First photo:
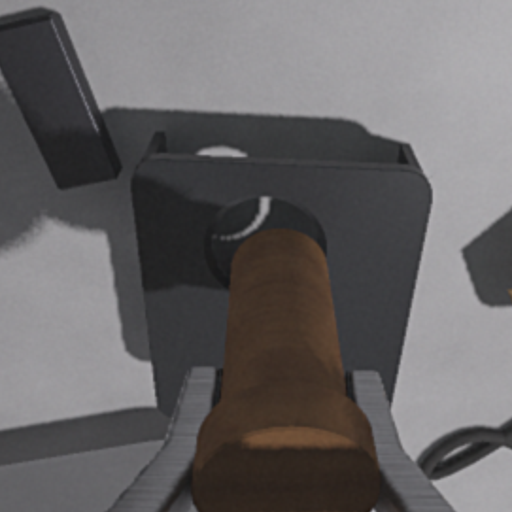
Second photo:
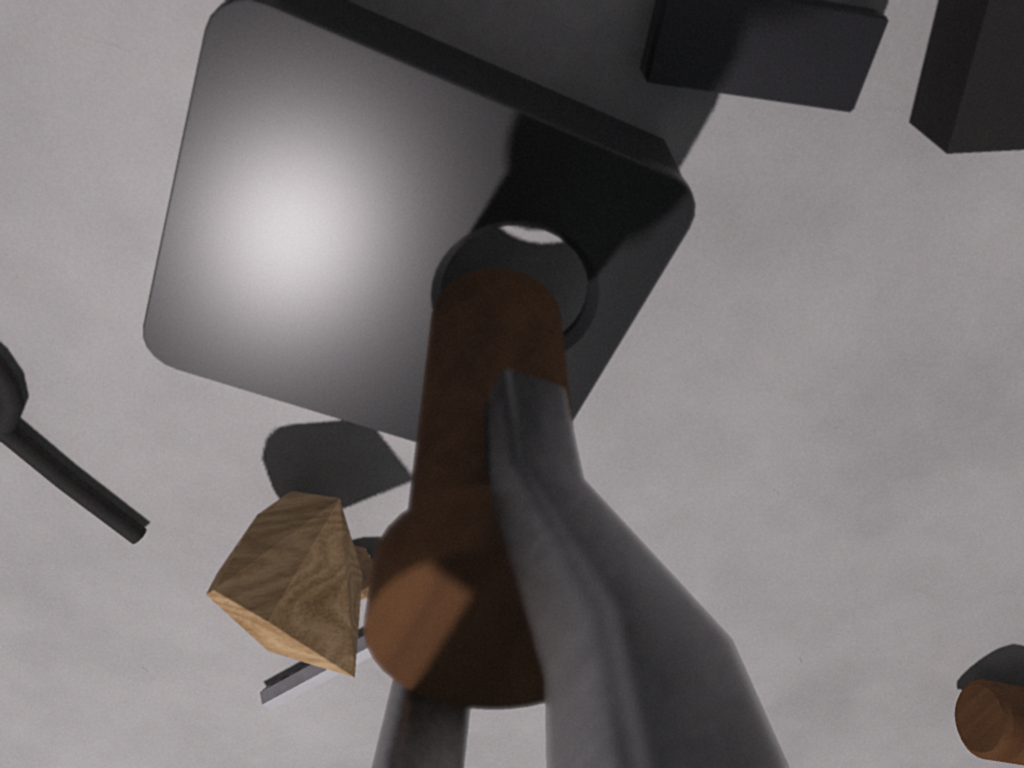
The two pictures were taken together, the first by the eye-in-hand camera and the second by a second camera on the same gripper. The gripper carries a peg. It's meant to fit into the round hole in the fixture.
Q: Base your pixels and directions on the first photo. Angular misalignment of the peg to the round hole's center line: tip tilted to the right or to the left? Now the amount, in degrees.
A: 1° left

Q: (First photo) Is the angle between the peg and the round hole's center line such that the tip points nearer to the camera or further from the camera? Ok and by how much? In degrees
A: 0°

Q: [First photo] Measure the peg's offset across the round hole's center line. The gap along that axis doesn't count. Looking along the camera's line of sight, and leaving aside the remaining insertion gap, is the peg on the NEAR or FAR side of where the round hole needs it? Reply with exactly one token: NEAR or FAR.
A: FAR

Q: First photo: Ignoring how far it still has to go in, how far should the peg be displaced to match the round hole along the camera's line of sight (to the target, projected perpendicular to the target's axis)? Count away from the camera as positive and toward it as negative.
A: -2.6 mm

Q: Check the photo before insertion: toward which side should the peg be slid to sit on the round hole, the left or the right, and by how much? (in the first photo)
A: The left, 3.9 mm
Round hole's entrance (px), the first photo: (265, 250)
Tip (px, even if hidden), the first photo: (279, 267)
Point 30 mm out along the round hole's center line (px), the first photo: (263, 312)
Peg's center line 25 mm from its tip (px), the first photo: (281, 320)
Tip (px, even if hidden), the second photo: (496, 319)
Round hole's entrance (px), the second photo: (515, 298)
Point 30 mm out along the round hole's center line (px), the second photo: (520, 383)
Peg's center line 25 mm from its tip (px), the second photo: (495, 395)
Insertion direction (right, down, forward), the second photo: [-0.03, -0.59, 0.81]
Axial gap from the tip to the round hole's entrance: 4.3 mm
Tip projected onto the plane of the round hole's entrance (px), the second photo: (496, 309)
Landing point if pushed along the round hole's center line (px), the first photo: (279, 259)
